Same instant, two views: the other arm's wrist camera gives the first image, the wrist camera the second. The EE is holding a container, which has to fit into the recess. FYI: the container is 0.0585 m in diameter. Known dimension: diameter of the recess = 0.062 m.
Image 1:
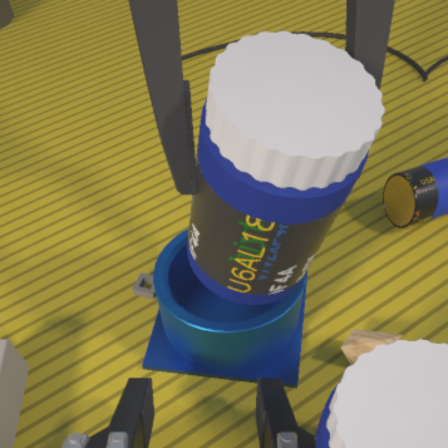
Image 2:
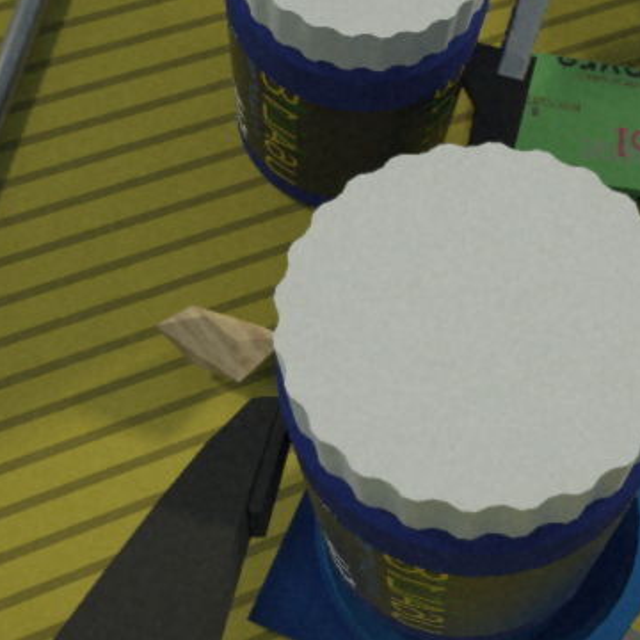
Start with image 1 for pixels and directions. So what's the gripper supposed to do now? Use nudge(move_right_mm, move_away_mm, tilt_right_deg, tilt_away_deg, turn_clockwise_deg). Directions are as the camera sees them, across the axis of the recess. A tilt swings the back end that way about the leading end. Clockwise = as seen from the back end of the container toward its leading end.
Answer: nudge(-9.0, -1.2, -10, 9, 0)
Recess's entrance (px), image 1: x=228, y=269
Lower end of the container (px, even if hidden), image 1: x=247, y=253
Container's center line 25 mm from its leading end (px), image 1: x=258, y=218
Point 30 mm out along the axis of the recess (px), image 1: x=227, y=221
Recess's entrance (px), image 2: x=495, y=512
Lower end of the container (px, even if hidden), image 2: x=461, y=502
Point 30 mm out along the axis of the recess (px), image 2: x=527, y=496
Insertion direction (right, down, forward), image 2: [-0.14, 0.26, 0.96]
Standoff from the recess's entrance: 9.3 mm
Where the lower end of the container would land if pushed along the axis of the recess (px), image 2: x=454, y=507
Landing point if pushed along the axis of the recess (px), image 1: x=246, y=267
